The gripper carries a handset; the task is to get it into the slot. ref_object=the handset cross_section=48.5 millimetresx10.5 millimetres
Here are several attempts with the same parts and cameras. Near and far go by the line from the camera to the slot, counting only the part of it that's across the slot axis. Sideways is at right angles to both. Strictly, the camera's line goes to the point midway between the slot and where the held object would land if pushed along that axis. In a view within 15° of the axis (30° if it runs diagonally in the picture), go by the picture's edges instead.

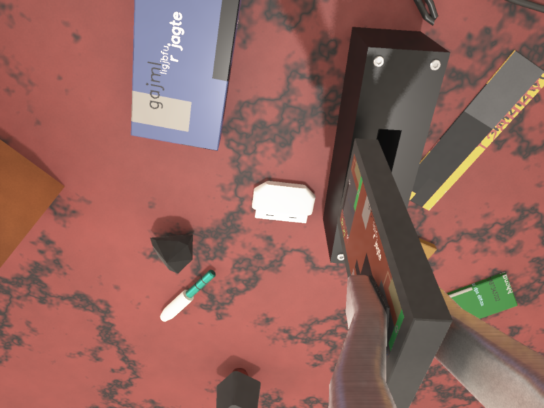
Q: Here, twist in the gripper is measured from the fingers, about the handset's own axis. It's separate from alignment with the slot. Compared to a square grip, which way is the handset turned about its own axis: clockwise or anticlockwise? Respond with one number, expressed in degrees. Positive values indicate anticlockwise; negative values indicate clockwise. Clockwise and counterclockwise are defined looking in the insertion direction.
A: -4

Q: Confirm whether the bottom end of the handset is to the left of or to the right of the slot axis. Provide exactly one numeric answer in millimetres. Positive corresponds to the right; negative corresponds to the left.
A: -12
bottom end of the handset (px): [356, 183]
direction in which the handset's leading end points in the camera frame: [0.00, -0.59, 0.81]

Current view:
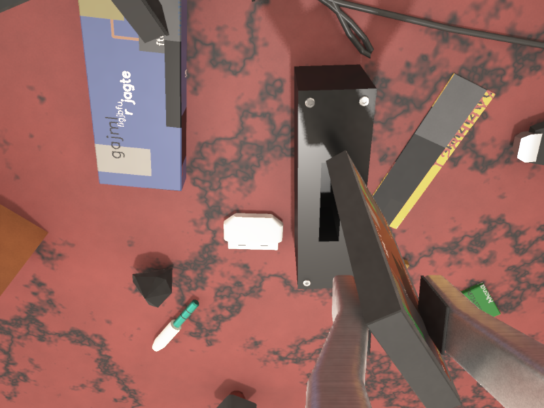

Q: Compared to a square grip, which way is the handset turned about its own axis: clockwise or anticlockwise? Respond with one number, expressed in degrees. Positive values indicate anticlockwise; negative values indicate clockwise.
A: +32

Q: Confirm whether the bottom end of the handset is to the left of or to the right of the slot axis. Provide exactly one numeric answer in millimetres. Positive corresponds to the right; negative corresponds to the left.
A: +15
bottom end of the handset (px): [358, 193]
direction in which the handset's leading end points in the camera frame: [0.00, -0.52, 0.85]

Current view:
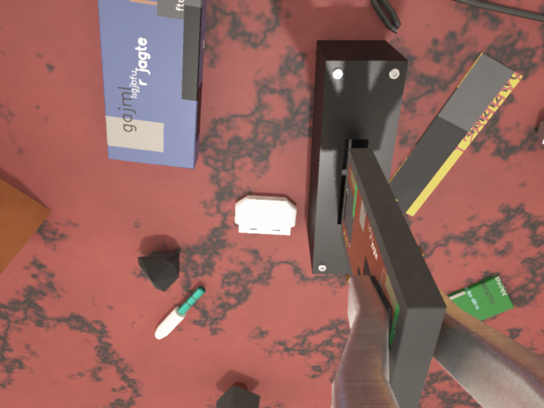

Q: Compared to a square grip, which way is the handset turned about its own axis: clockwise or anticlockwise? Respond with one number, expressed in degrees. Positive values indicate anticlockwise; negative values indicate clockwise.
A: 0

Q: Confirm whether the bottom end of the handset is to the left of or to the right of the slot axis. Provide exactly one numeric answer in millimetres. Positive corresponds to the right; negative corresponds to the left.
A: 0
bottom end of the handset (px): [354, 193]
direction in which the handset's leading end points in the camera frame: [0.00, -0.52, 0.85]

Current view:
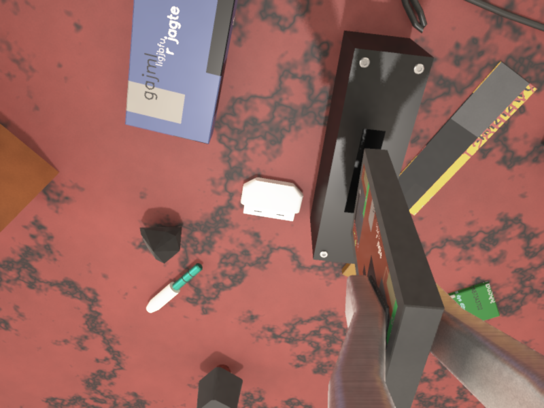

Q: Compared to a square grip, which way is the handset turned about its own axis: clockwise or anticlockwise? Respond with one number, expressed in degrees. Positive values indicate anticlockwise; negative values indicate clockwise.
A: -2

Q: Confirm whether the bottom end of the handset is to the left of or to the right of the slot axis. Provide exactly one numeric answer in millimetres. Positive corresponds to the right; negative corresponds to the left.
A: -1
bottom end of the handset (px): [367, 194]
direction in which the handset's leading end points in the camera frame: [0.08, -0.52, 0.85]

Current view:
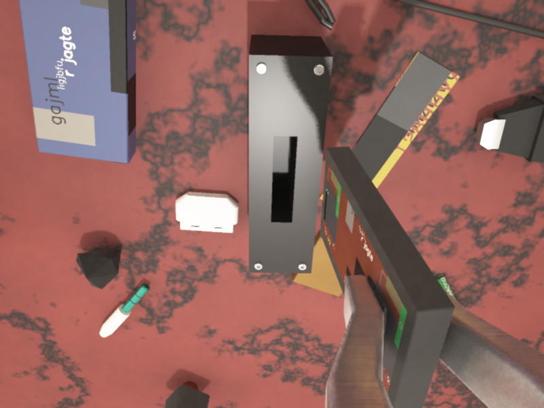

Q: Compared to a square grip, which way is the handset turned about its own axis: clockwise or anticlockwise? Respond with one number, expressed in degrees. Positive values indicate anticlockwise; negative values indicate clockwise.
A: 0

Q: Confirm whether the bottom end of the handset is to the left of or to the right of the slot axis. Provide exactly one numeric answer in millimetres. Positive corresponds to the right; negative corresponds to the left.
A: +23
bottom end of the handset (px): [333, 191]
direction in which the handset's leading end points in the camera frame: [-0.13, -0.53, 0.84]

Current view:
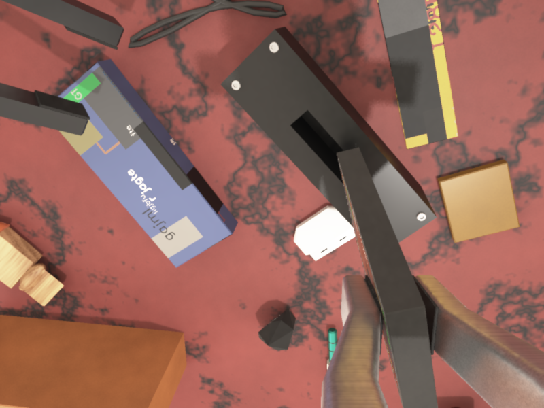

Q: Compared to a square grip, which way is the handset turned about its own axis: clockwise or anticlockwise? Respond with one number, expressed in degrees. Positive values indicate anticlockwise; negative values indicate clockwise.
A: +16

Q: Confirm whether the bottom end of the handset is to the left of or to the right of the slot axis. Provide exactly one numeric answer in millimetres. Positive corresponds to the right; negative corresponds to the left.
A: +11
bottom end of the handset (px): [356, 193]
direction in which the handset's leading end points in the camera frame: [0.00, -0.52, 0.85]

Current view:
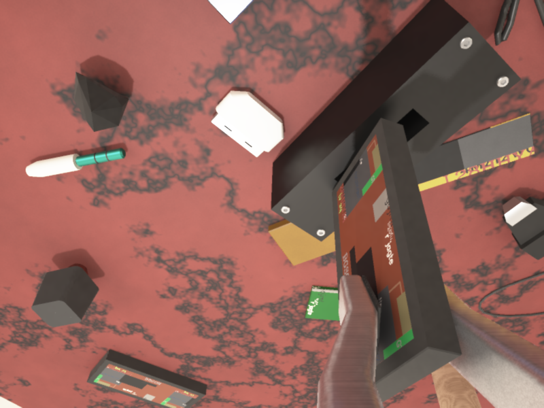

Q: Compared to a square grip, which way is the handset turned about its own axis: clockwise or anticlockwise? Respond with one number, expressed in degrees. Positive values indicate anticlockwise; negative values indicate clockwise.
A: -19

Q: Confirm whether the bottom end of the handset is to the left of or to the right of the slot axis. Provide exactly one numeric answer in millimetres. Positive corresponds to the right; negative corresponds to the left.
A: -8
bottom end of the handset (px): [364, 161]
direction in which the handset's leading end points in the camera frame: [0.05, -0.73, 0.68]

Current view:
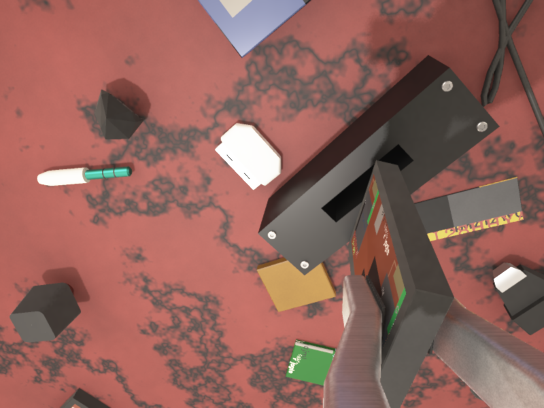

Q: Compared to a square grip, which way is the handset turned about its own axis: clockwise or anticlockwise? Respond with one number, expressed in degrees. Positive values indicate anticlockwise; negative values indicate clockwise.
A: -11

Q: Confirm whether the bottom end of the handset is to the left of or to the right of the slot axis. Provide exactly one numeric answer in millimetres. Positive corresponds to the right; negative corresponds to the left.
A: +1
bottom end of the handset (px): [371, 206]
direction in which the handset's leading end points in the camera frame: [0.11, -0.43, 0.90]
